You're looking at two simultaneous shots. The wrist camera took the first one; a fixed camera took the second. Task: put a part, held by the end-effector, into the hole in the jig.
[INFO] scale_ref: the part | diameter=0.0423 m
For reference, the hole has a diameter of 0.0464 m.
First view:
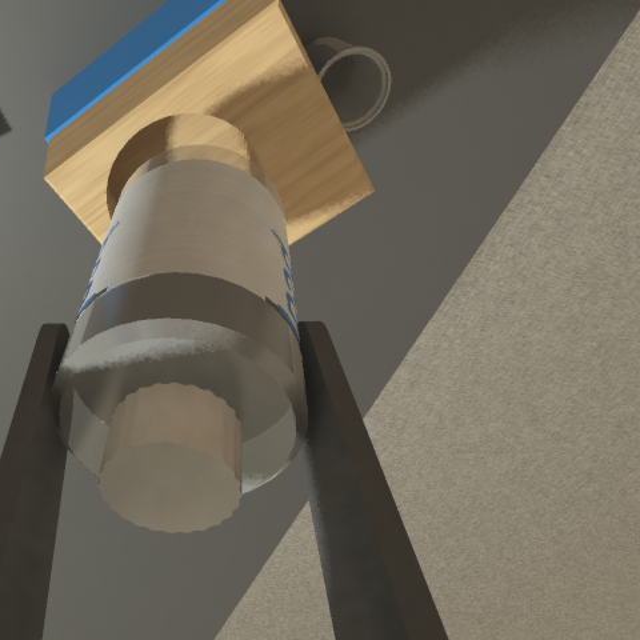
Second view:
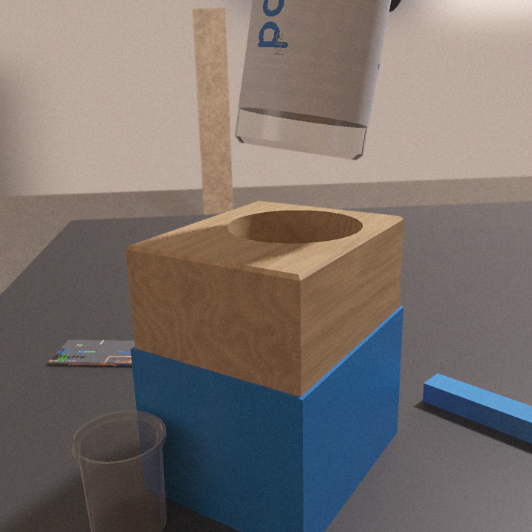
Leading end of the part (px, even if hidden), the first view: (199, 223)
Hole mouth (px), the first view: (186, 195)
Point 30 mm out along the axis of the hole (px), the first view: (202, 242)
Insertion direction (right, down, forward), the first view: [-0.11, -0.59, 0.80]
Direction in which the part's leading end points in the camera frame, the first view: [0.09, -0.63, 0.77]
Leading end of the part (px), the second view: (297, 151)
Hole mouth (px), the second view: (294, 225)
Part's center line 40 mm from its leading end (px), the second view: (317, 22)
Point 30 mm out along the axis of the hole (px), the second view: (293, 136)
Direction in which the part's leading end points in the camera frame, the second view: [-0.15, 0.97, 0.19]
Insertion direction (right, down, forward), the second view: [0.02, 0.95, 0.31]
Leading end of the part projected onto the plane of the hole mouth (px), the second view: (298, 226)
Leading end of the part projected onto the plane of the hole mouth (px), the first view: (186, 186)
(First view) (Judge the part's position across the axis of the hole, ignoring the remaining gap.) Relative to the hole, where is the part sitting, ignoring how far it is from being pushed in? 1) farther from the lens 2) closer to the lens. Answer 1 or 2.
2
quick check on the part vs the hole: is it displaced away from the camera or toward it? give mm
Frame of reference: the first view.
toward the camera, 2.8 mm
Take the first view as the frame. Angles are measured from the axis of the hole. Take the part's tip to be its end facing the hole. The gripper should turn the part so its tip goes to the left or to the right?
So the tip goes to the left.
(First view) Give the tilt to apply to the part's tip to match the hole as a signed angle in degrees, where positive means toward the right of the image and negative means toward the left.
-11.8°
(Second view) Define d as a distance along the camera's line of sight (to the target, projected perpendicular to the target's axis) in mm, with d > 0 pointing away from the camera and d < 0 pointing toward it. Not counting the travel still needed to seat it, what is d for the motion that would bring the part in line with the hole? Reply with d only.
2.6
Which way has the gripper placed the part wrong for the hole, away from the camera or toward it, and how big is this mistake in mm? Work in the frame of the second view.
Toward the camera, 2.6 mm.
